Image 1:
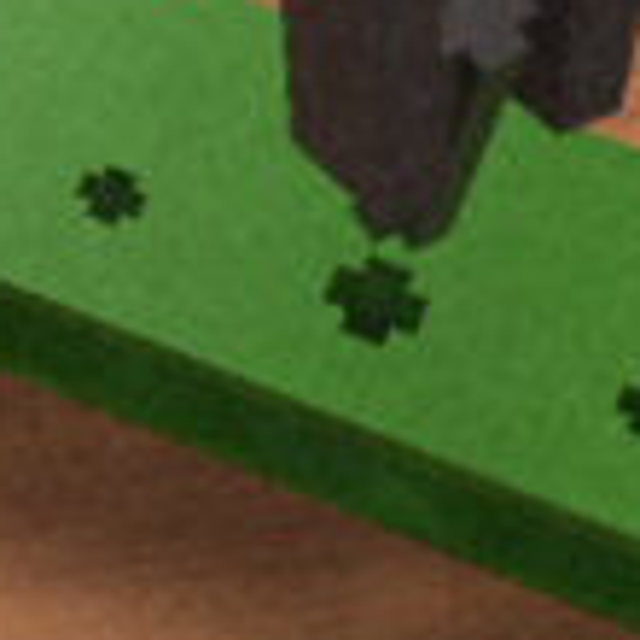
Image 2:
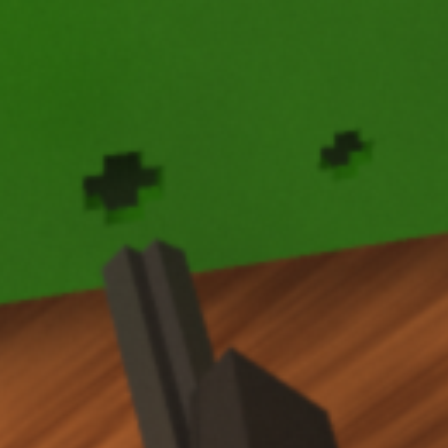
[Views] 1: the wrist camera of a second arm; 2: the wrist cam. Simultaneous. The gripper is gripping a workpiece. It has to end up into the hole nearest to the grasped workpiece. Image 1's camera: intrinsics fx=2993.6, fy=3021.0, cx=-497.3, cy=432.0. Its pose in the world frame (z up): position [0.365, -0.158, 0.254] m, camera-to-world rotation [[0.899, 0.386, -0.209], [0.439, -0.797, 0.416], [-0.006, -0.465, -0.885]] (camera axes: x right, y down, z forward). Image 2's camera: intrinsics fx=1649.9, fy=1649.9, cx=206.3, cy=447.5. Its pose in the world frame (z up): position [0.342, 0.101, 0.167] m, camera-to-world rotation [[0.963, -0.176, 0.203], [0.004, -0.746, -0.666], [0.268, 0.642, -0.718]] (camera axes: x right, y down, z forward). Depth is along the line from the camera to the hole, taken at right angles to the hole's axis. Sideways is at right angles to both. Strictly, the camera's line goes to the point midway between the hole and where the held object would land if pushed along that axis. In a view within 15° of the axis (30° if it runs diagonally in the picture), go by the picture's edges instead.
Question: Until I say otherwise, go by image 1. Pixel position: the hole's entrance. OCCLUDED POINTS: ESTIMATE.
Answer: (376, 300)
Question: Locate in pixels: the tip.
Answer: (403, 205)
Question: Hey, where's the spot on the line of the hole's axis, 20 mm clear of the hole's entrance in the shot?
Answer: (435, 182)
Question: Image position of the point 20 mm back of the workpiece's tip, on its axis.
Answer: (439, 110)
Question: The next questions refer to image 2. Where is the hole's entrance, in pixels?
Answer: (124, 188)
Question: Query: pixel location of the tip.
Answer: (144, 269)
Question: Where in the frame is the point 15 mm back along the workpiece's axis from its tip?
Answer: (173, 380)
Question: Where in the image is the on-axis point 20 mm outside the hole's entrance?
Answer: (169, 292)
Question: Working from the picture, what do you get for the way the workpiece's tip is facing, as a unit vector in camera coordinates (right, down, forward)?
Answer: [-0.22, -0.79, 0.58]
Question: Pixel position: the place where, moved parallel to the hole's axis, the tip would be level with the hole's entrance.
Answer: (110, 191)
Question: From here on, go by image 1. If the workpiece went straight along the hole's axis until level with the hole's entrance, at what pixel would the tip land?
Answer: (360, 295)
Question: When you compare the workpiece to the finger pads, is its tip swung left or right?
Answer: Right
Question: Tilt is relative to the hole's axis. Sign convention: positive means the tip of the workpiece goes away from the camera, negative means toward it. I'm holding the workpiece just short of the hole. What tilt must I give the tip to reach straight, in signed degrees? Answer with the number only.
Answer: -12
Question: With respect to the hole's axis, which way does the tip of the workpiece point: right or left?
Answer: Right
